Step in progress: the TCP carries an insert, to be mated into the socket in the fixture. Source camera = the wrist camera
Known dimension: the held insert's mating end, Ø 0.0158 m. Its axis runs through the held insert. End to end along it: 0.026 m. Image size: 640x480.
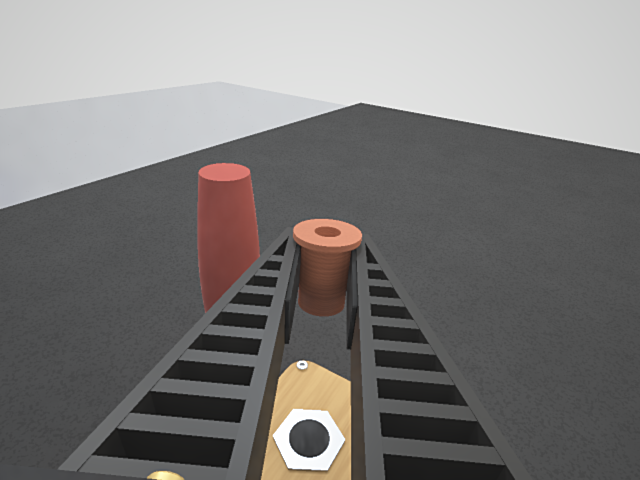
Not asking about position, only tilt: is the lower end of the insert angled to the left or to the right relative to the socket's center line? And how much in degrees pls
left, 0.1 deg

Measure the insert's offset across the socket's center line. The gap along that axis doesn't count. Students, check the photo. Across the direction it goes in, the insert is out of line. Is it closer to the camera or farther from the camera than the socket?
Farther

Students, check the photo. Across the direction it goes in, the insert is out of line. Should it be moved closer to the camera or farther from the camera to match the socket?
Closer

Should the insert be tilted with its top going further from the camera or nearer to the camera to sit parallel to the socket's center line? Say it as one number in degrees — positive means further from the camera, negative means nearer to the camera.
-5.6

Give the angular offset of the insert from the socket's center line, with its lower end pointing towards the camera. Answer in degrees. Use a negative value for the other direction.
5.6
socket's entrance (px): (309, 437)
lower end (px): (321, 302)
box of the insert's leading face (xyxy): [298, 290, 344, 316]
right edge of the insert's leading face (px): (344, 304)
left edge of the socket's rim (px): (288, 435)
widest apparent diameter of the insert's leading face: 46 px
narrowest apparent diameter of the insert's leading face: 26 px
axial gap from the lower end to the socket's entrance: 65 mm
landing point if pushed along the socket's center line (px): (310, 424)
